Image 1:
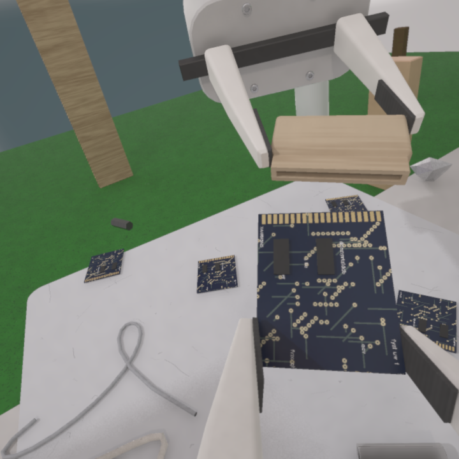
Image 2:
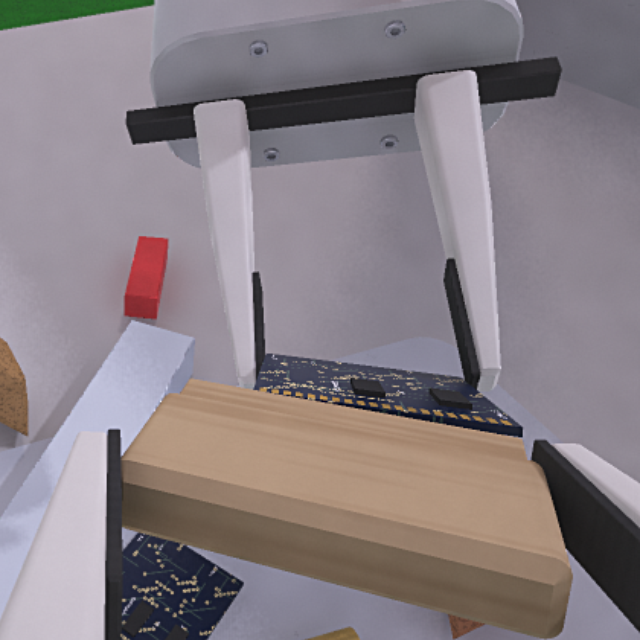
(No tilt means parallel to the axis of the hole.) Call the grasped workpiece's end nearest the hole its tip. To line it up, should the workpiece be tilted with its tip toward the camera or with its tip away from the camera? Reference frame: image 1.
Tilt it 15° with its tip away from the camera.
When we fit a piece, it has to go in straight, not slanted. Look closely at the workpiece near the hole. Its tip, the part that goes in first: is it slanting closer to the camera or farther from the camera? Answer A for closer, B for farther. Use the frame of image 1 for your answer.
A
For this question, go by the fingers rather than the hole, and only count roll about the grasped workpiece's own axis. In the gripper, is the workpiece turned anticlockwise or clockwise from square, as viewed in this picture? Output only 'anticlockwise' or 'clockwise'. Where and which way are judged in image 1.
anticlockwise
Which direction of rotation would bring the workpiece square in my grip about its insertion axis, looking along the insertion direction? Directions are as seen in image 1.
Clockwise
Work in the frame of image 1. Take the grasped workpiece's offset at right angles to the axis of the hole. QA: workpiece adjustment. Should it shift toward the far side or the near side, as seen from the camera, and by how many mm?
Near side, 3 mm
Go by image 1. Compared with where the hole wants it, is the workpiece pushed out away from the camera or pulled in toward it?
Pushed out
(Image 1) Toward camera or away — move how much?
3 mm toward the camera.
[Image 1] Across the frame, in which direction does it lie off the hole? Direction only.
left
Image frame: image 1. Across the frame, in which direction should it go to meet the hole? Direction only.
right
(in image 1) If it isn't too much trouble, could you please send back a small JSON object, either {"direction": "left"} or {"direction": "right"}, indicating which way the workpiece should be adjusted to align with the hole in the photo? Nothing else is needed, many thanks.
{"direction": "right"}
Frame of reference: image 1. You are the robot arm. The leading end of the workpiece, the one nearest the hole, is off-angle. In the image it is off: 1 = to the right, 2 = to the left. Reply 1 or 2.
2
